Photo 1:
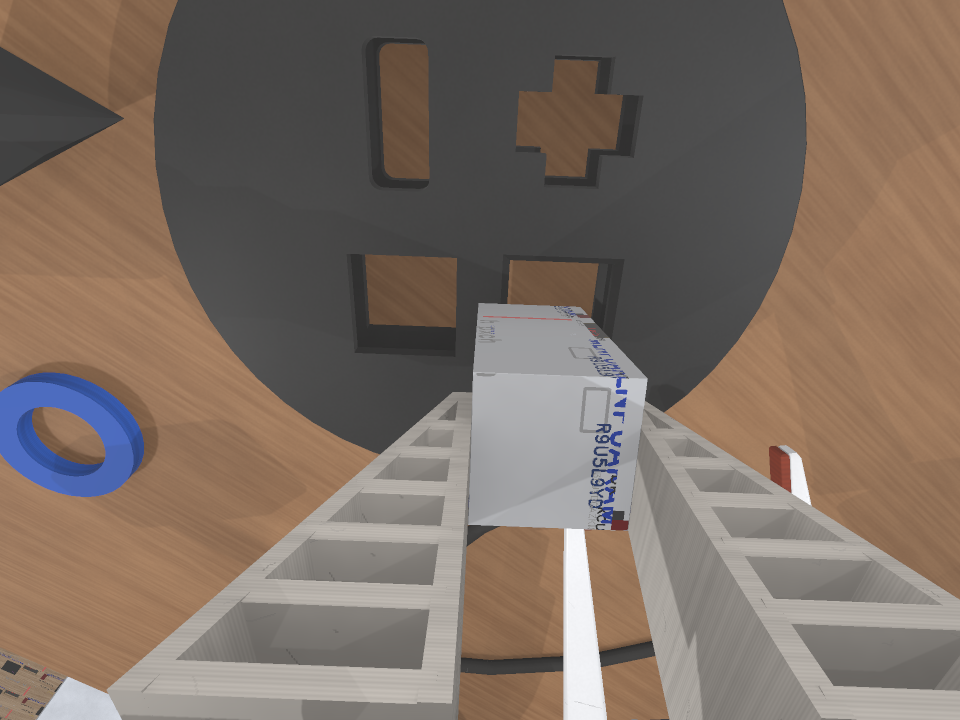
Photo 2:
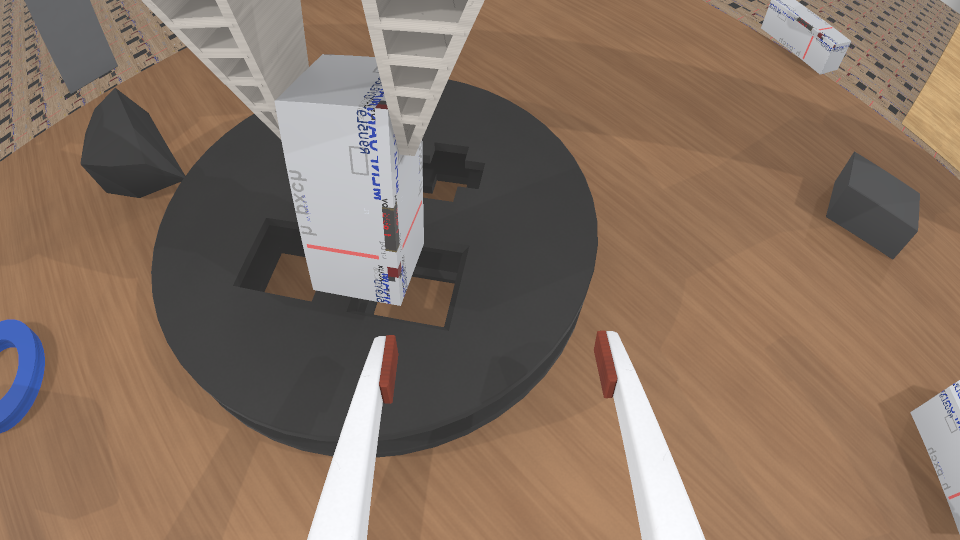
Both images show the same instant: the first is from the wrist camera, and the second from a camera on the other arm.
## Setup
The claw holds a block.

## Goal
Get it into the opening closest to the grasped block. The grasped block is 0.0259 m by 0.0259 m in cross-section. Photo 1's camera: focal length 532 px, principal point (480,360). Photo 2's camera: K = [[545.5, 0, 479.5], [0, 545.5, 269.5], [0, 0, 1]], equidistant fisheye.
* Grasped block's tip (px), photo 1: (526,353)
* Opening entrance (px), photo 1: (557,313)
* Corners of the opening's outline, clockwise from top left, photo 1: (510,262), (615,266), (601,360), (504,356)
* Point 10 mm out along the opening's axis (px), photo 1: (562,327)
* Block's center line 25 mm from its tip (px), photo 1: (534,384)
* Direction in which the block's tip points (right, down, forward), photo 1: [0.01, -0.28, 0.96]
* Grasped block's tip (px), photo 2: (370,265)
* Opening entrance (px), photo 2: (409,277)
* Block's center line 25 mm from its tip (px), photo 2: (362,197)
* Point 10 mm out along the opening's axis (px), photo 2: (406,259)
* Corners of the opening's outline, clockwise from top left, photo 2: (379,236), (462,249), (443,324), (354,307)
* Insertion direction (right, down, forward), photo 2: [-0.02, 0.57, 0.82]
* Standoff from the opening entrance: 13.1 mm
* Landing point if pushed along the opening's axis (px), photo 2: (376,290)
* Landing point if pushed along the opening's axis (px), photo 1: (523,333)
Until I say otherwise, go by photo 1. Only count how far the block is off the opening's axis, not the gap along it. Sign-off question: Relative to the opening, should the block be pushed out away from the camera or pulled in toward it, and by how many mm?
In toward the camera, 3.8 mm
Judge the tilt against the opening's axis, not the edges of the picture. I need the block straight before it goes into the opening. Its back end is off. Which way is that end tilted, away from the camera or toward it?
Toward the camera.
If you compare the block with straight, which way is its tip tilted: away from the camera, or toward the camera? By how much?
Away from the camera, 10 degrees
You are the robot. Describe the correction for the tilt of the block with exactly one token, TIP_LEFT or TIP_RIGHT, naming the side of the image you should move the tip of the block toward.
TIP_RIGHT
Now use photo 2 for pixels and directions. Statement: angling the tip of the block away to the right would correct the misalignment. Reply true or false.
true
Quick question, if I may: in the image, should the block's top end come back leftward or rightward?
It should come back 5° leftward.
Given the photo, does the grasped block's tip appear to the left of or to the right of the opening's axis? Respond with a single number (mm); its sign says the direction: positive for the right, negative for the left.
-11.0
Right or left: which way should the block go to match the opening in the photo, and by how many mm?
Right, 11.0 mm
